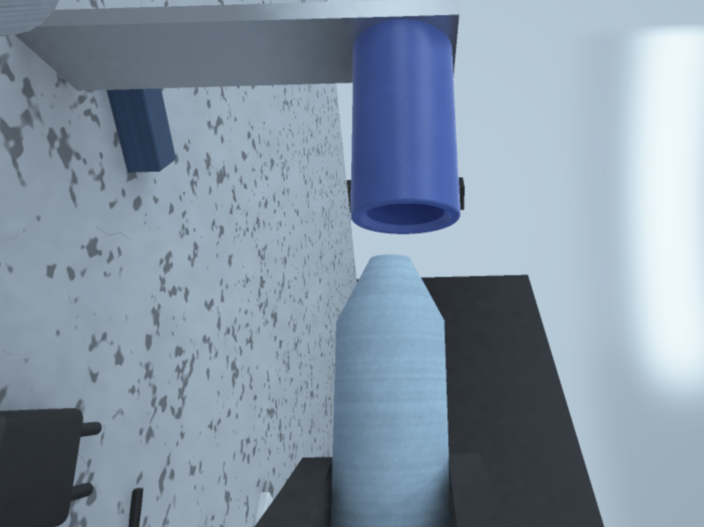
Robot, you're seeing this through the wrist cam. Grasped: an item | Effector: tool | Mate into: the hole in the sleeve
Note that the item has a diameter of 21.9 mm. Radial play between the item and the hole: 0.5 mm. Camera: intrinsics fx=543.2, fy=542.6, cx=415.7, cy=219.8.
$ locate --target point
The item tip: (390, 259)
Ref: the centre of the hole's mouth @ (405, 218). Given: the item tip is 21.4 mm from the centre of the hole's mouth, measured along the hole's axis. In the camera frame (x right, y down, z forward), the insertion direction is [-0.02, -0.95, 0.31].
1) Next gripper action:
Shift the item 3.9 mm to the right and 37.5 mm further from the camera. Then push it straight in.

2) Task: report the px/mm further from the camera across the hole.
1.1

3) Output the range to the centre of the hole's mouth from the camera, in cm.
15.7 cm

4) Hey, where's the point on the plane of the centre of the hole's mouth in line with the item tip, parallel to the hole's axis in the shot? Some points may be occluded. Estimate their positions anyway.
(389, 166)

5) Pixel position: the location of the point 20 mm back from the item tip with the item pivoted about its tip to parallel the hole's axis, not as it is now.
(390, 356)
